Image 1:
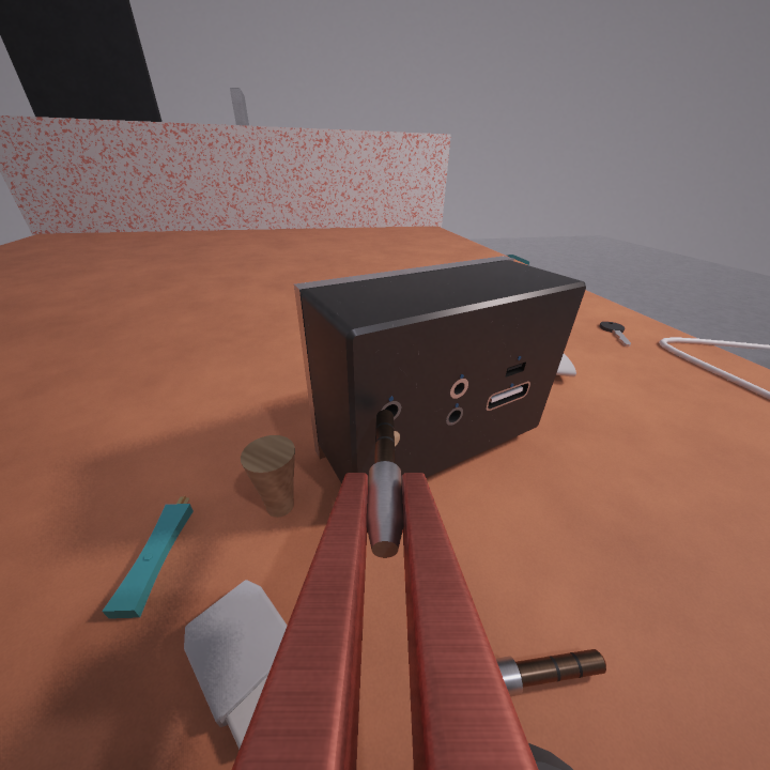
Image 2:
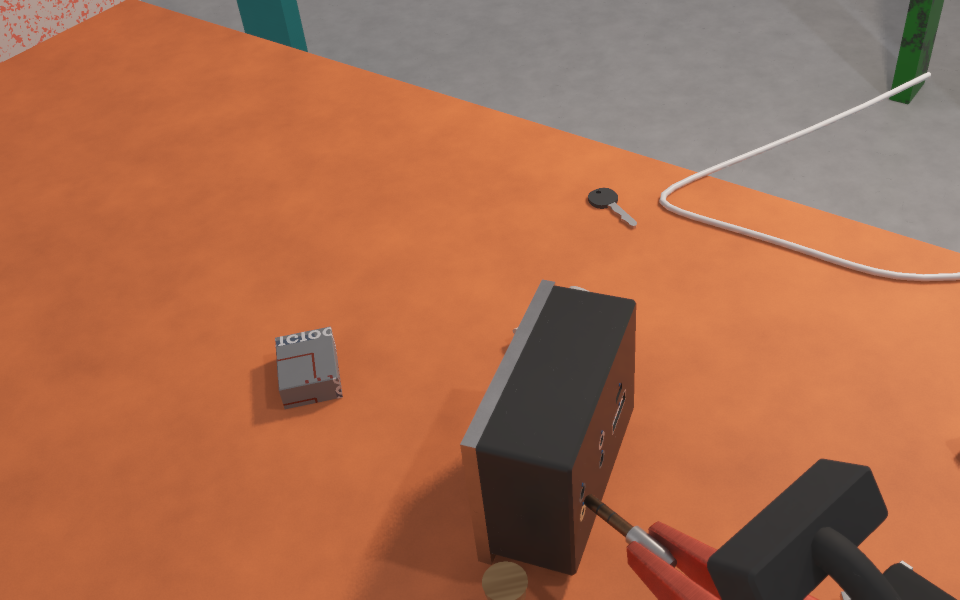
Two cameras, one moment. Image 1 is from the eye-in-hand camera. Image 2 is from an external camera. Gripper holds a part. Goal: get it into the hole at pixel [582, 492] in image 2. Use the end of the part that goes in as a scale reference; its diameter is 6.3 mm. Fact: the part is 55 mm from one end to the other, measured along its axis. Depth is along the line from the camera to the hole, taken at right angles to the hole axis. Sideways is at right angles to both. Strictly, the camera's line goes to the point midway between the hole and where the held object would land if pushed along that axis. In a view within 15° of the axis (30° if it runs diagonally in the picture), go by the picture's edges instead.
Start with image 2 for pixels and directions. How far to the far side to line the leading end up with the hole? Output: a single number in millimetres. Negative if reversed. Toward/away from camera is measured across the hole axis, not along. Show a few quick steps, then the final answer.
Image 2: leading end at (587, 498), hole at (582, 492)
Image 1: leading end at (385, 415), hole at (390, 411)
Let g be the gap along the axis, d the offset away from image 2's camera, and s the offset downward in image 2
s ≈ 2.3 mm
In image 2 it looks 2.9 mm out along the axis: 0.98 g + 0.19 d = 2.9
In image 1 it looks -0.4 mm out along the axis: 0.74 g + 0.67 d + 0.02 s = -0.4
Solving: g = 3.9 mm, d = -5.0 mm
Answer: 5.0

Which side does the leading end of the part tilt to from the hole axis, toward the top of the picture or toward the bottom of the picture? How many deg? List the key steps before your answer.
Leading end at (587, 498)
50 mm back along its center line: (664, 560)
If it were straight, that would be at (690, 524)
The difference has a component of 40.0 px toward the bottom of the picture
At about 2.22 px/mm, that's 40.0 / 2.22 = 18.0 mm
Its back end leans asin(18.0 / 50) = 21° that way, so its leading end points toward the top of the picture
Answer: 21 degrees up

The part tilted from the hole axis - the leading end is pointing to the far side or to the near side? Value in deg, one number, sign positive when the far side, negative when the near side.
22
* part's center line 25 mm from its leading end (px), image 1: (385, 461)
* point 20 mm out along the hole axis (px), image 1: (419, 443)
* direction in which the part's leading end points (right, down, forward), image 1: [0.00, -0.49, 0.87]
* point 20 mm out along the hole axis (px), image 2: (622, 502)
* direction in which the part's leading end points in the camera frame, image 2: [-0.63, -0.42, 0.66]
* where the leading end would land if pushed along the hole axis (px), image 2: (579, 496)
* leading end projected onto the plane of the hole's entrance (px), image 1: (379, 409)
